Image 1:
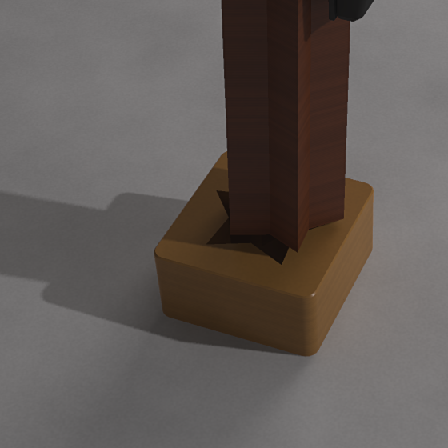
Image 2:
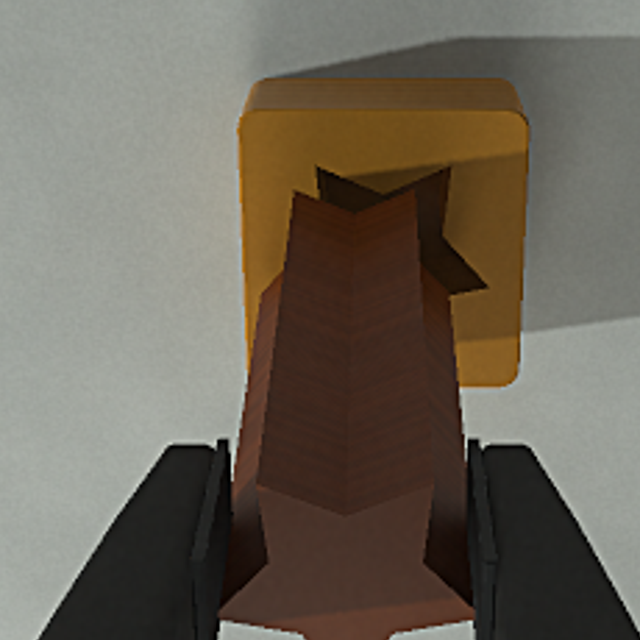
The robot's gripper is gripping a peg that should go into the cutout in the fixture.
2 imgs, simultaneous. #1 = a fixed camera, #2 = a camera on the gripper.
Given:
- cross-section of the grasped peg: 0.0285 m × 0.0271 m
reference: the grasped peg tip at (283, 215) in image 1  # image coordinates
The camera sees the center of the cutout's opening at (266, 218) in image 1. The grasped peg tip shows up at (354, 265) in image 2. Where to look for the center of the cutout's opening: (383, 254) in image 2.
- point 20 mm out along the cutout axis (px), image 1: (262, 156)
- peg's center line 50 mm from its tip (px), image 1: (282, 36)
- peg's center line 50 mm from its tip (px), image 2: (350, 438)
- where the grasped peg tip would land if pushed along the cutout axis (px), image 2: (355, 262)
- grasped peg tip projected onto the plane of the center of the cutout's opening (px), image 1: (283, 219)

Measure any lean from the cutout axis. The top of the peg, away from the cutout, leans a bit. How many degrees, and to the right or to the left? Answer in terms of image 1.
2° to the right

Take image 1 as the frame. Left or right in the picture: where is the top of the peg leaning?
Right

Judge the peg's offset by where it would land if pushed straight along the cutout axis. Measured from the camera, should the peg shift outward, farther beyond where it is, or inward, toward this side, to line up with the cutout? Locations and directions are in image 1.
Outward

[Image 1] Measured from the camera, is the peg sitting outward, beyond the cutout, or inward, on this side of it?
Inward

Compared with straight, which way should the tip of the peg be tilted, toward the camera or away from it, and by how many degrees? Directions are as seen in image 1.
Away from the camera, 5°

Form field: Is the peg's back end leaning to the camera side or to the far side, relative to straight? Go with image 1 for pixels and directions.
The back end leans 5° to the far side.
